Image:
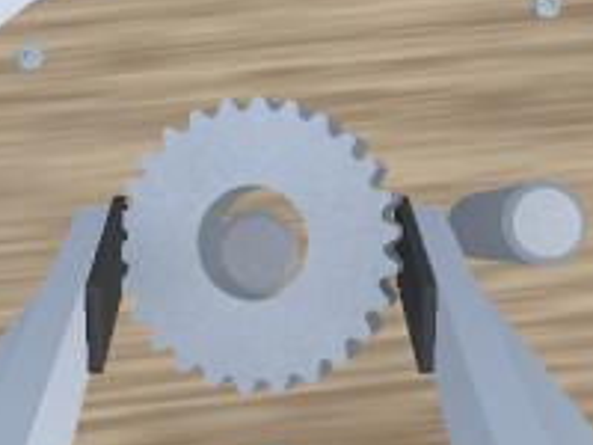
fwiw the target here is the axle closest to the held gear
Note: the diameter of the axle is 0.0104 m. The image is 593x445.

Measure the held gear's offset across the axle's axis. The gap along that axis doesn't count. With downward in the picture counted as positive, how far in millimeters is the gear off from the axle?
-1.4 mm
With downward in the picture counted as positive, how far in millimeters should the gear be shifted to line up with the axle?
+1.4 mm
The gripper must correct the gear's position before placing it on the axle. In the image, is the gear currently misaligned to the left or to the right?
To the right
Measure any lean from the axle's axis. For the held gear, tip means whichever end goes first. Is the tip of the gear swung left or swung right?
It's swung right.
